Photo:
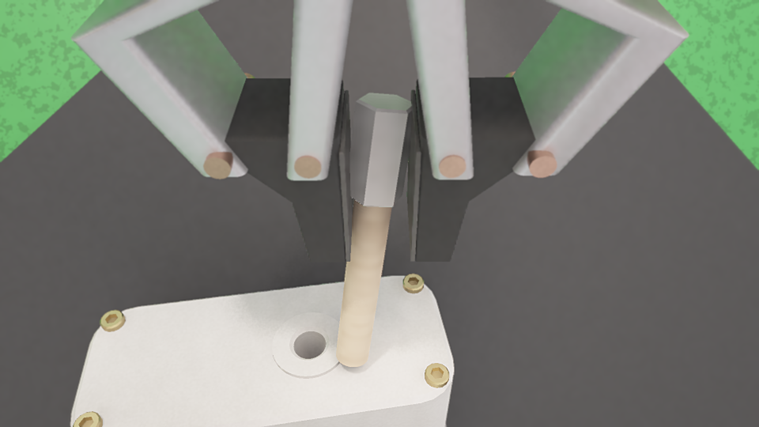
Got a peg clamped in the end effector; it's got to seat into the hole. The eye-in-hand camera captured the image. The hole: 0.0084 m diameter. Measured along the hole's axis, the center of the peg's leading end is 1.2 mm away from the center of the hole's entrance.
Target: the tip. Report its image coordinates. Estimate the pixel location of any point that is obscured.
[352, 356]
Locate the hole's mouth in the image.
[309, 342]
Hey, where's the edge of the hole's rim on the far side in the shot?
[308, 329]
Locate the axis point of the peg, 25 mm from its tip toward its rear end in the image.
[363, 274]
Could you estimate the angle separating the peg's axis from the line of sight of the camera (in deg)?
47
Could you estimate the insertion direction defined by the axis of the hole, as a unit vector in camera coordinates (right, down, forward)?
[0.00, 0.73, 0.68]
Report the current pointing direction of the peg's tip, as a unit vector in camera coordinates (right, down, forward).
[-0.13, 0.87, 0.47]
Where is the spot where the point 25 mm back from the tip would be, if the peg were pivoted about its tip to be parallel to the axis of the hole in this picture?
[347, 293]
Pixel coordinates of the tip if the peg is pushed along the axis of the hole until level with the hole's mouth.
[352, 359]
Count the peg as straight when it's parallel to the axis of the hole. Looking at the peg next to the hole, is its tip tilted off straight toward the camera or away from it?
Its tip is tilted off toward the camera.
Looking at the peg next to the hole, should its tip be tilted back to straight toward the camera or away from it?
Its tip should be tilted back away from the camera.
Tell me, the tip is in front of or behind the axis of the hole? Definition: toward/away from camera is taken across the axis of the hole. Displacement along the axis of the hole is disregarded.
in front
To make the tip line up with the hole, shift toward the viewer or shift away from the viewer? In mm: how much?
6.6 mm away
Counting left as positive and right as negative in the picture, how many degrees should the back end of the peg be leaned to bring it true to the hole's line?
10°
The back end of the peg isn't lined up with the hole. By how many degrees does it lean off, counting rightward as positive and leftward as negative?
+10°
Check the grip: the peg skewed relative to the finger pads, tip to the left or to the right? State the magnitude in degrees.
8° left
